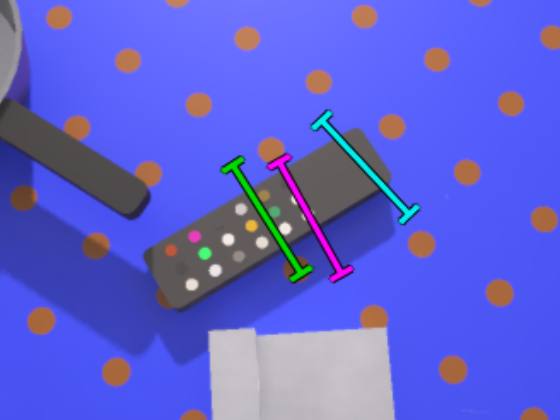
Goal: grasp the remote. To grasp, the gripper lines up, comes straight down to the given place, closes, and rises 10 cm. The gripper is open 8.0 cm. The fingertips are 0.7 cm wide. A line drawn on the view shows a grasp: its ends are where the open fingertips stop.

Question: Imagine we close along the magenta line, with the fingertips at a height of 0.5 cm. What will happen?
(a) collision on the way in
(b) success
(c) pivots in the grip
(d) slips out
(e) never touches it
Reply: b
